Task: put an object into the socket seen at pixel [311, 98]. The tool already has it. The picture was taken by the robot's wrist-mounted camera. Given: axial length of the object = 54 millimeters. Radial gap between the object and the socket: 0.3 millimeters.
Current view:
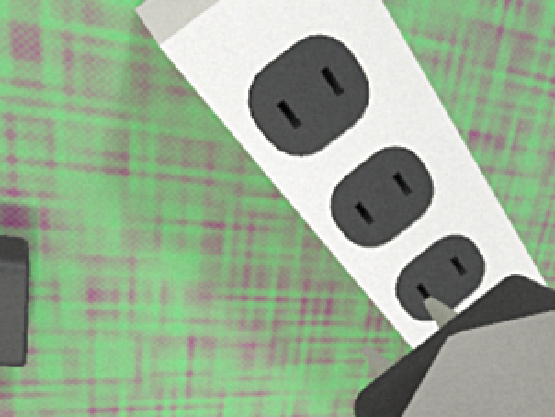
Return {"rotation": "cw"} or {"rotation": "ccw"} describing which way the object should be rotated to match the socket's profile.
{"rotation": "ccw"}
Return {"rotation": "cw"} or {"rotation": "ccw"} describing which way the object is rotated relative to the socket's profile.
{"rotation": "cw"}
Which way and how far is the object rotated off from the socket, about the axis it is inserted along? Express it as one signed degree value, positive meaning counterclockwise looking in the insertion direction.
-7°
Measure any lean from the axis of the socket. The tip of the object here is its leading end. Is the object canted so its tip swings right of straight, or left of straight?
Left
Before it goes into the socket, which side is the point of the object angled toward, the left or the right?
It's angled toward the left.
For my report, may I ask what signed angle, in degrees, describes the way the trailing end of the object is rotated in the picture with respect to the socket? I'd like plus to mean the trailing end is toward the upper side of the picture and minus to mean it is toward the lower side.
+7°
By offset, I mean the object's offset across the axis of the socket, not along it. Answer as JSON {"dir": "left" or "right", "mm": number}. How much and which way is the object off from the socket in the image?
{"dir": "left", "mm": 12}
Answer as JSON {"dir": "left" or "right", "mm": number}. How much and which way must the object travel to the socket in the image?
{"dir": "right", "mm": 12}
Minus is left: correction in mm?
12 mm
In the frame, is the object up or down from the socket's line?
It's down from the line in the frame.
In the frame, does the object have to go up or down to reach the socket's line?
It has to go up in the frame.
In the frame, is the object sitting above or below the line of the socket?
Below
